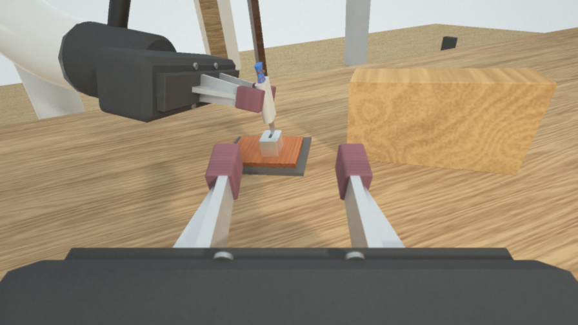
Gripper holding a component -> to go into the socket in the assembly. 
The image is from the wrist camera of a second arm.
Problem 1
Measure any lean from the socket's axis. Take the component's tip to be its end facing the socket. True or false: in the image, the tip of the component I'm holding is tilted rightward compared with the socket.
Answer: True

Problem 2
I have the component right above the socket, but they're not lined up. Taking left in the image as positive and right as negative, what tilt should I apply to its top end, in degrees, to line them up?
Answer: -5°

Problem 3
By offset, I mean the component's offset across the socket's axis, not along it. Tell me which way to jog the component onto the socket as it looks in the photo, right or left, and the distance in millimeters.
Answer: Left, 2.7 millimeters

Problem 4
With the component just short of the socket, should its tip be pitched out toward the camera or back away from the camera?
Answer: Out toward the camera
